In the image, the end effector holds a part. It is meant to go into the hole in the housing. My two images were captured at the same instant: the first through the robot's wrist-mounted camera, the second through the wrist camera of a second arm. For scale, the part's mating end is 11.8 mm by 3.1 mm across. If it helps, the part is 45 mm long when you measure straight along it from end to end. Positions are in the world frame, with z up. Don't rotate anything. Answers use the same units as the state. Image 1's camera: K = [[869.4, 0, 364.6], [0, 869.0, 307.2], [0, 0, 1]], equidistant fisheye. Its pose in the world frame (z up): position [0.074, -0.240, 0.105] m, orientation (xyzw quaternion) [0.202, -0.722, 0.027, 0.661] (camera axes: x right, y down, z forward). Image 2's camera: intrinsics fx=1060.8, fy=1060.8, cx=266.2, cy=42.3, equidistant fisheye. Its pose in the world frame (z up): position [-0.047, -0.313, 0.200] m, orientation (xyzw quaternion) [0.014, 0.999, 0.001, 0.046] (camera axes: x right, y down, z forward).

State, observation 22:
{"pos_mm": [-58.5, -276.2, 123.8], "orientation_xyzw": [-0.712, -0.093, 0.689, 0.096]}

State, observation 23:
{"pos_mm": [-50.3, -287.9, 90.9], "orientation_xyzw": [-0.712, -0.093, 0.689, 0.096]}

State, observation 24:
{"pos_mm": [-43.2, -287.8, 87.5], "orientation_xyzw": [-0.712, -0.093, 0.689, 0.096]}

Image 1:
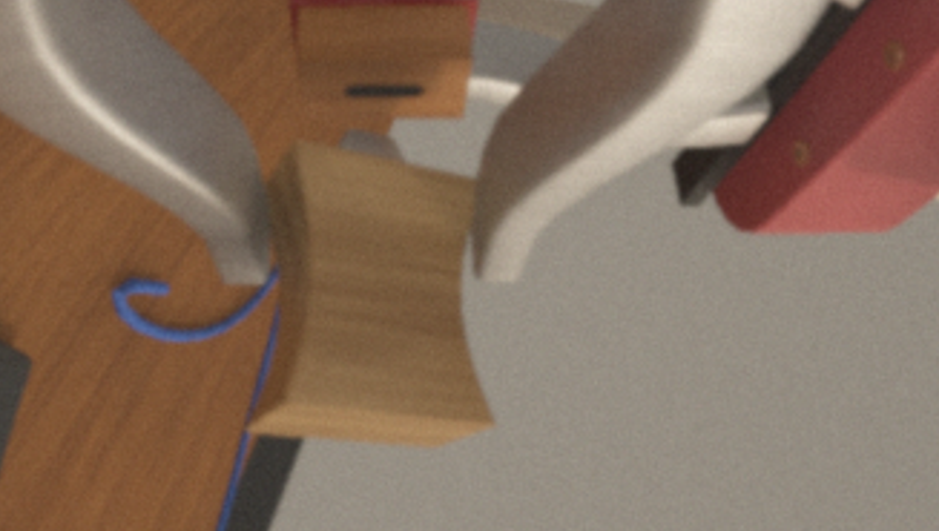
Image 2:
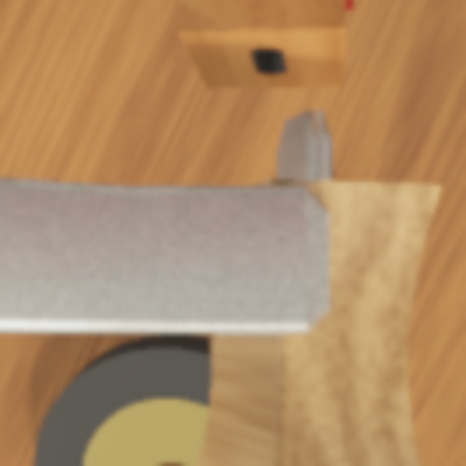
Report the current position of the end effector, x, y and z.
[-43.2, -287.8, 87.5]
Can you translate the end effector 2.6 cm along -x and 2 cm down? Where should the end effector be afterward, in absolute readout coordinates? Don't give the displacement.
[-69.2, -287.8, 67.5]
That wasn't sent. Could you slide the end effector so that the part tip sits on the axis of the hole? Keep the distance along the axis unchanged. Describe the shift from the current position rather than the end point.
[3.6, -0.6, 2.3]
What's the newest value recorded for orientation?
[-0.712, -0.093, 0.689, 0.096]
